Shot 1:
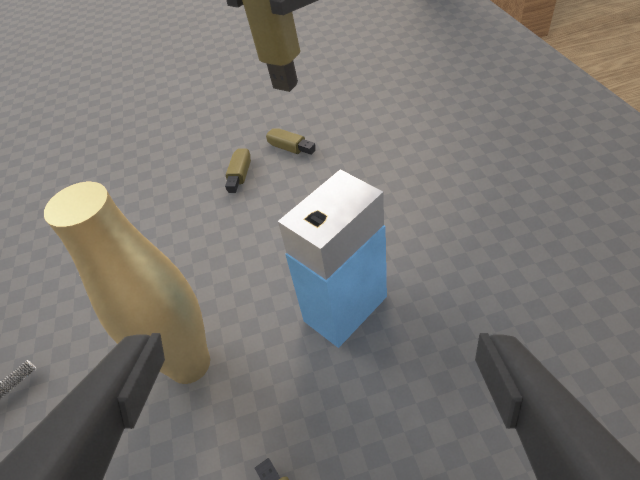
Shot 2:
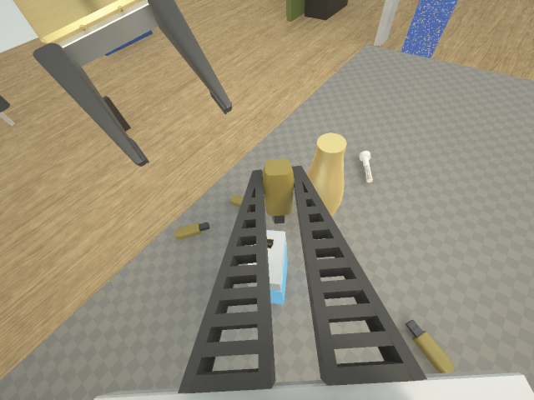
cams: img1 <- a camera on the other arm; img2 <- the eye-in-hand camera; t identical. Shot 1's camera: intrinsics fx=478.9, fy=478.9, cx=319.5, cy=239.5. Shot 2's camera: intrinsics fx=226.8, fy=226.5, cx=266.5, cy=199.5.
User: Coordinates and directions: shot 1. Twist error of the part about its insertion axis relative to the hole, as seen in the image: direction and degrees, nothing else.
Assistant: counterclockwise 11°

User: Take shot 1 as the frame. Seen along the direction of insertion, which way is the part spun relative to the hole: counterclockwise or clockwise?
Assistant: It's spun counterclockwise.

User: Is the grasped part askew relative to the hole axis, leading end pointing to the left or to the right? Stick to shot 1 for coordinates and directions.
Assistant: right

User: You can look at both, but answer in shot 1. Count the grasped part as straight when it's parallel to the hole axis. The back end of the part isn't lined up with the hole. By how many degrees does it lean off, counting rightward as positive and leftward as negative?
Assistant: -3°

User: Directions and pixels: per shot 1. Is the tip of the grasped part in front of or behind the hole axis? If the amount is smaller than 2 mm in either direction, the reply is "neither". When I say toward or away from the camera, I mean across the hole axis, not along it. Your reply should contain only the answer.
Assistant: behind

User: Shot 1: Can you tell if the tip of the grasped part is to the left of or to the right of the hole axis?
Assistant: left

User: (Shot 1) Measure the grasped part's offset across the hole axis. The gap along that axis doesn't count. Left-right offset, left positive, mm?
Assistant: 2.2 mm
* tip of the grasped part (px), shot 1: [286, 85]
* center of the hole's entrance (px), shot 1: [316, 218]
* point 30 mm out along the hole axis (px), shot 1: [307, 168]
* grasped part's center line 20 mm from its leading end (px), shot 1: [274, 35]
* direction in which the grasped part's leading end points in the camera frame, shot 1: [0.16, 0.64, 0.75]
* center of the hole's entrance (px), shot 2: [267, 243]
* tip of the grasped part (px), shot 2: [278, 218]
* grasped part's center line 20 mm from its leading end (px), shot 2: [278, 198]
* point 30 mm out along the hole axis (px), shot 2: [264, 227]
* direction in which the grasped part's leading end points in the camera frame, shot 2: [0.05, 0.58, 0.82]
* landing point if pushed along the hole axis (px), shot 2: [282, 253]
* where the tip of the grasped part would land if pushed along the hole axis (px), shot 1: [307, 196]

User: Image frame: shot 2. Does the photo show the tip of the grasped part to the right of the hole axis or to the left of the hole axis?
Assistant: right

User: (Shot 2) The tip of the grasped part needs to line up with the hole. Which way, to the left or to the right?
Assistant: left

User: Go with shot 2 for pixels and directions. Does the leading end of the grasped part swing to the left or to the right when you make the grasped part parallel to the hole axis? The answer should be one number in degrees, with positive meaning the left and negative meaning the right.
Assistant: -2

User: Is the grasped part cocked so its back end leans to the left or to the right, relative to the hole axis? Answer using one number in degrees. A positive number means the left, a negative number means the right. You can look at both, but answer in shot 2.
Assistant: -2
